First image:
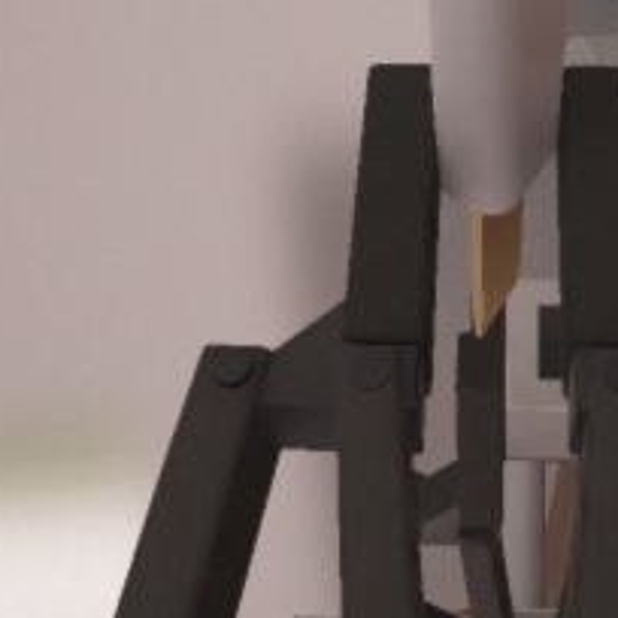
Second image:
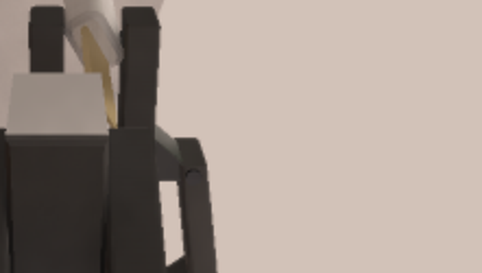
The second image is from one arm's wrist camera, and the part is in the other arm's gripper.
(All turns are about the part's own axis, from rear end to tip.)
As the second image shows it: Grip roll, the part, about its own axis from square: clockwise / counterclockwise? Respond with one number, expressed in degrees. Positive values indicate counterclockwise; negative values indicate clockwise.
+29
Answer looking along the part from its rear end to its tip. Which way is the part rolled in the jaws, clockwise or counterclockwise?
Clockwise
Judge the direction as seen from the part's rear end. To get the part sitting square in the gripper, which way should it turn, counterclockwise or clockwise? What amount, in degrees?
29° counterclockwise
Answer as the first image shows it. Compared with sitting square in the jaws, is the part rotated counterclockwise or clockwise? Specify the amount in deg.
29° clockwise
